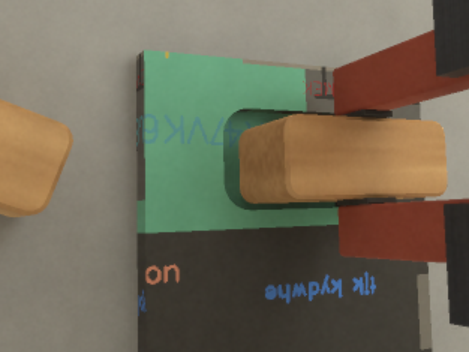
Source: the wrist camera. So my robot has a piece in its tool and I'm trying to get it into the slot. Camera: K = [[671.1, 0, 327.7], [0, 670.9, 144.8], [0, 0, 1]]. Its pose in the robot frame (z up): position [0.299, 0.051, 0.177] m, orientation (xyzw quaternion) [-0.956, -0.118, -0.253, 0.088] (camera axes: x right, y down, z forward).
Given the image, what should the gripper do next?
It's lined up and straight, so guide it straight in.
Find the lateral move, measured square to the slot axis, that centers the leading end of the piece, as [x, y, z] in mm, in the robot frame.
[-0.4, 2.1, 0.0]
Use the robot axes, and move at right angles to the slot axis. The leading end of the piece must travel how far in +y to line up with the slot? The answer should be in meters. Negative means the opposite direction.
0.0021
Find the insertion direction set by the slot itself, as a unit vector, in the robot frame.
[0.00, 0.00, -1.00]
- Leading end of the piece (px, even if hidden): (317, 166)
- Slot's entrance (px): (315, 159)
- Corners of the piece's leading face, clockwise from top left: (240, 131), (382, 136), (385, 197), (242, 200)
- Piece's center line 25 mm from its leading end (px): (363, 158)
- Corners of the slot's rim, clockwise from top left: (222, 106), (392, 116), (396, 205), (224, 211)
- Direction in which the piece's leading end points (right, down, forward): [-0.51, 0.11, 0.86]
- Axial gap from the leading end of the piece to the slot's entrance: 0.0011 m
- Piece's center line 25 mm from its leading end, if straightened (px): (363, 158)
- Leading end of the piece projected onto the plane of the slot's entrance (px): (315, 166)
